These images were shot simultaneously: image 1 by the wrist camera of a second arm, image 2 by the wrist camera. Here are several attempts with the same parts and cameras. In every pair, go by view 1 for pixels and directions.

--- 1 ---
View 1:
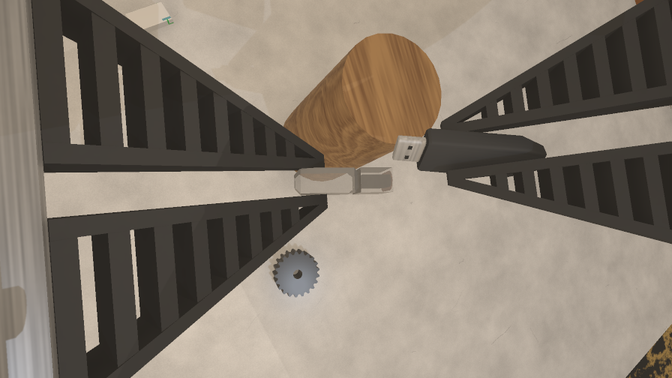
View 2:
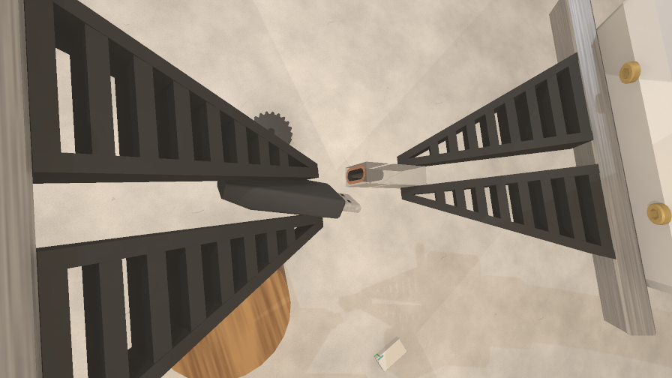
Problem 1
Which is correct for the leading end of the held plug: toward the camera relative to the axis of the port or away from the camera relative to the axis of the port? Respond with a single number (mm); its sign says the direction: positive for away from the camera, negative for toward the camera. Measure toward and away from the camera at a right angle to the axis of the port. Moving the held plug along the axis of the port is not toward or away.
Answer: -0.9
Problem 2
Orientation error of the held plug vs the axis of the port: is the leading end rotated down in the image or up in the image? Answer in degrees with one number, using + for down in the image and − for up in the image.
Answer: -5
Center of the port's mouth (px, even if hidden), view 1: (385, 181)
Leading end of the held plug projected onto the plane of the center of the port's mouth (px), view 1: (387, 147)
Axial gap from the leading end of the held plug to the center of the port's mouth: 2.2 mm

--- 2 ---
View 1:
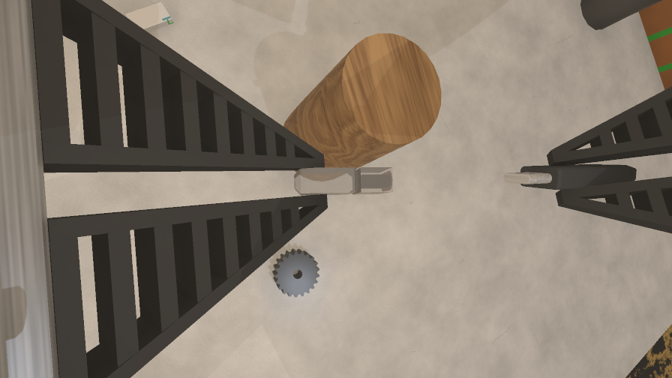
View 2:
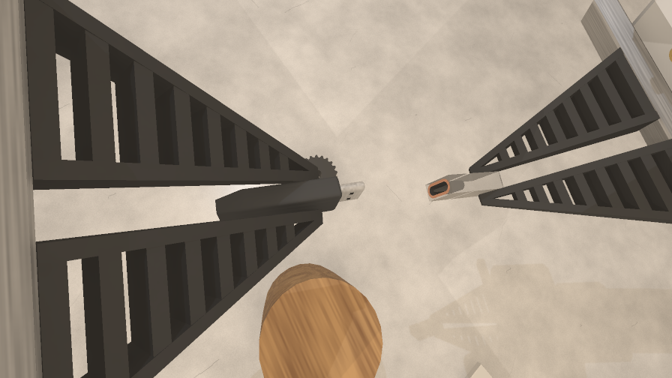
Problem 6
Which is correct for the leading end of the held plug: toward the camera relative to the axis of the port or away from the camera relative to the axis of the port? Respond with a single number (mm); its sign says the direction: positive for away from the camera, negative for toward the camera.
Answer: -6.6
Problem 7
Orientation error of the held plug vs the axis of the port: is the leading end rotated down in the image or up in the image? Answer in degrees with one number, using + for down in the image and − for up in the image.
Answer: 1
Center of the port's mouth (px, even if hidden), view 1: (385, 181)
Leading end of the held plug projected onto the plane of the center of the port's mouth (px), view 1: (393, 180)
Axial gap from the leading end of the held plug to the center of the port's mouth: 32.2 mm
